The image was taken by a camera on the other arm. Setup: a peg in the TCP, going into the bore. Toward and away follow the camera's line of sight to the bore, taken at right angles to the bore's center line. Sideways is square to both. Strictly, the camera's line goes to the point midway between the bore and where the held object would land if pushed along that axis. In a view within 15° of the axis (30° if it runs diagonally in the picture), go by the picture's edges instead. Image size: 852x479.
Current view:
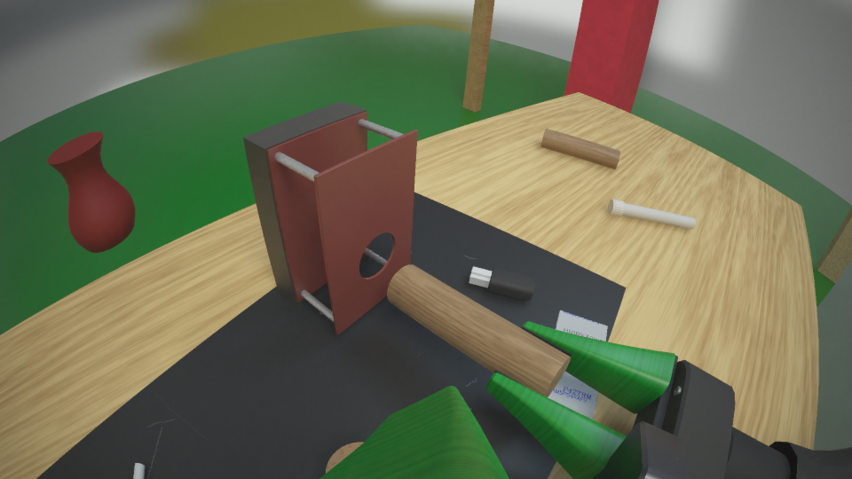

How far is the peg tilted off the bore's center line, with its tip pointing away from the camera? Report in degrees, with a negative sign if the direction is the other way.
7
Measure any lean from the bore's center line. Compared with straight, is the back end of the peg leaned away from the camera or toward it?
Toward the camera
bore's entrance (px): (377, 256)
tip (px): (403, 284)
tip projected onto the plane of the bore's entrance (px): (378, 268)
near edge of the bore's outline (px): (365, 248)
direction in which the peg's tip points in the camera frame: [-0.73, -0.39, 0.56]
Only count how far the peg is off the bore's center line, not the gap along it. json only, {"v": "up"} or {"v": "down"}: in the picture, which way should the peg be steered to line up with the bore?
{"v": "up"}
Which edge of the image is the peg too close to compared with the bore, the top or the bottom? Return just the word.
bottom
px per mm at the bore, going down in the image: 1.7
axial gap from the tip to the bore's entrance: 20.5 mm
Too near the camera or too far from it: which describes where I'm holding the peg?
Too far from it.
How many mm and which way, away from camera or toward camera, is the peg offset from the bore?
8.2 mm away from the camera.
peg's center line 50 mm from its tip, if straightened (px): (473, 328)
